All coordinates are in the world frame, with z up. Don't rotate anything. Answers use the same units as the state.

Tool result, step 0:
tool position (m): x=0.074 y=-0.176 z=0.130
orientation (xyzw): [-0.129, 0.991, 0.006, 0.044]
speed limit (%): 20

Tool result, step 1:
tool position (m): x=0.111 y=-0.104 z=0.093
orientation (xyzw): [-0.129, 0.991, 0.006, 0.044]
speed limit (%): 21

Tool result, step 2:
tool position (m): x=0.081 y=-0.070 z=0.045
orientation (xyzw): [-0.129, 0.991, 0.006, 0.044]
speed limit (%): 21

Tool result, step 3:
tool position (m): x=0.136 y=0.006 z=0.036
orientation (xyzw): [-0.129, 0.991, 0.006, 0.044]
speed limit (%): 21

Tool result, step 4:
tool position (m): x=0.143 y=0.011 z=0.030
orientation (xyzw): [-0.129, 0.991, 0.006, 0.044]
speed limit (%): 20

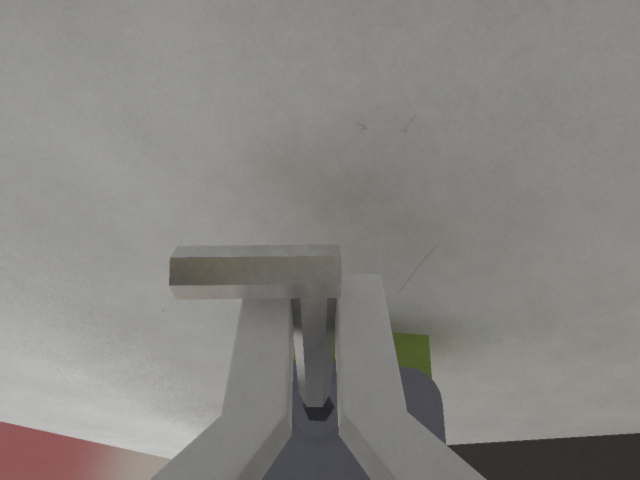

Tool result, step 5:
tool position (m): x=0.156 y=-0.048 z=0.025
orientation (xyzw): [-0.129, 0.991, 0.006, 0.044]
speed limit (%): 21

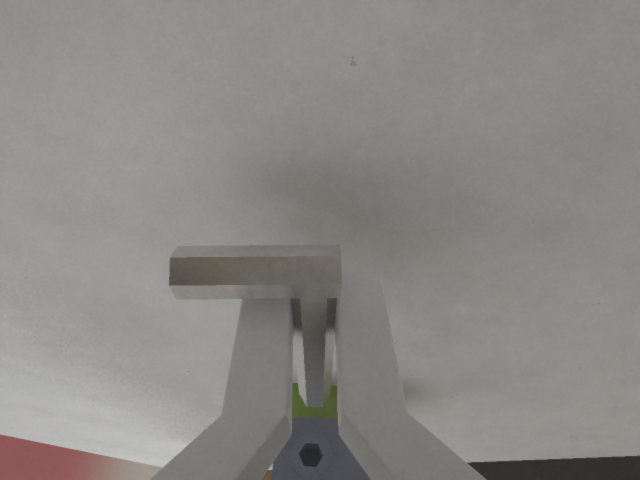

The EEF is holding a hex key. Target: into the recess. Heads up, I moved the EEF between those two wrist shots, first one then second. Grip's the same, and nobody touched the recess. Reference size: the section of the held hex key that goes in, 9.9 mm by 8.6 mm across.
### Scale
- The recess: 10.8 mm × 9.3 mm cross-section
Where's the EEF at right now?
x=0.156 y=-0.048 z=0.025

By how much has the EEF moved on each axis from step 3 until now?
x=0.020 y=-0.054 z=-0.011
